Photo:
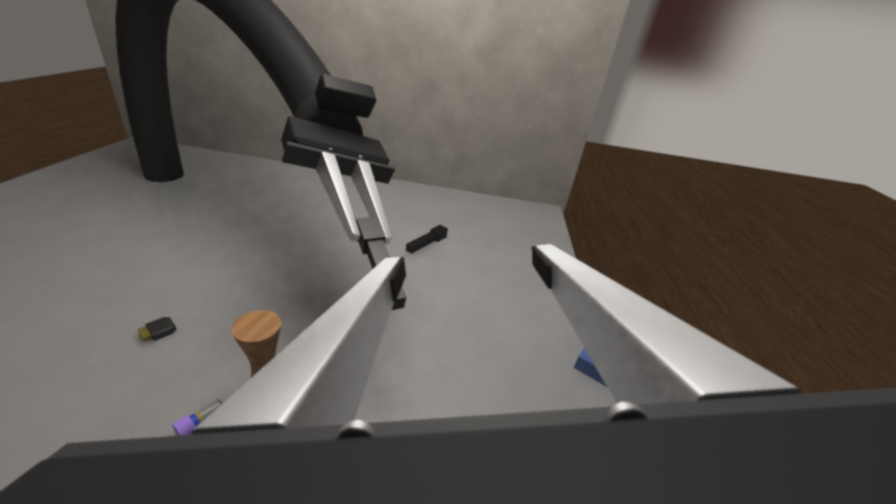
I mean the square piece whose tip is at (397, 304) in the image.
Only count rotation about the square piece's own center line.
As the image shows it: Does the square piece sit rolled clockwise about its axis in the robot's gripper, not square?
no
